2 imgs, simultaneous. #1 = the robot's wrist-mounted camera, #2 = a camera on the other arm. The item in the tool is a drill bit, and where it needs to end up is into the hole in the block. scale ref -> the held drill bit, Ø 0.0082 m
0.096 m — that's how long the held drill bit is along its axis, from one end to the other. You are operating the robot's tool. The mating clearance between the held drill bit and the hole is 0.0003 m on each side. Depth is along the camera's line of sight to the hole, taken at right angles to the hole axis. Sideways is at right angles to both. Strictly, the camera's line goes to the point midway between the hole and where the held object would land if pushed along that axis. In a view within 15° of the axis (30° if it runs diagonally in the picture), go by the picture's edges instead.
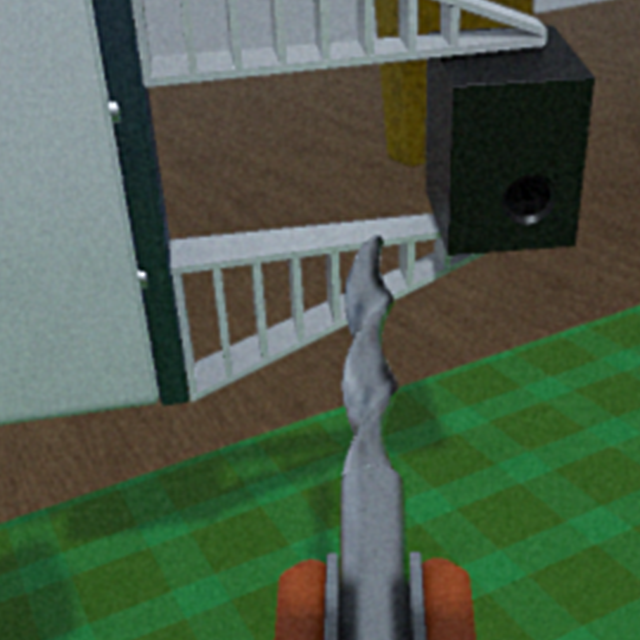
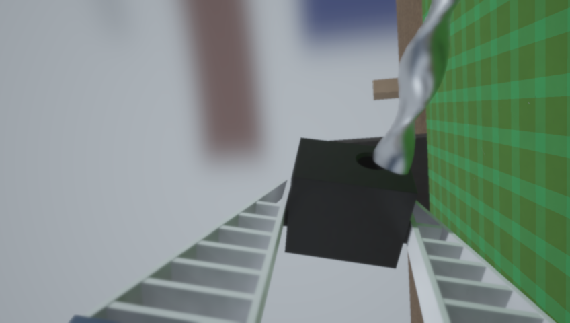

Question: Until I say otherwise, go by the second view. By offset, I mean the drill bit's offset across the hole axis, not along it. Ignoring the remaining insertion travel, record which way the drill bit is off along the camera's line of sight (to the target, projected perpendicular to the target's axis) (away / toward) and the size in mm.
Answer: Toward, 32.1 mm
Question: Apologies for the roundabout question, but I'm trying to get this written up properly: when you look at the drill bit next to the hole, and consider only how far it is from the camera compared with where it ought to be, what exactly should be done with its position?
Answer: Move it farther from the camera
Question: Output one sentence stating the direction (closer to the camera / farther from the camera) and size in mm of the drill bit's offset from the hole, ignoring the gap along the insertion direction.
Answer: The drill bit is 32.1 mm closer to the camera.
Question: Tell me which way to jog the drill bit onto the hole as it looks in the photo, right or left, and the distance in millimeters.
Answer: Left, 4.4 millimeters
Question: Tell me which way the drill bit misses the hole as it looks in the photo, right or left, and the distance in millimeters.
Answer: Right, 4.4 millimeters
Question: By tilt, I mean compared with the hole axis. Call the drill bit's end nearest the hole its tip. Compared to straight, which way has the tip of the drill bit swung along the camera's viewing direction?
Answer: Away from the camera
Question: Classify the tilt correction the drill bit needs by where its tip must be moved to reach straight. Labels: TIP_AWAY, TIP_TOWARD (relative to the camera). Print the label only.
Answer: TIP_TOWARD
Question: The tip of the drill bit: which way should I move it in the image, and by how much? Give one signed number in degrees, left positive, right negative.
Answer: -4°
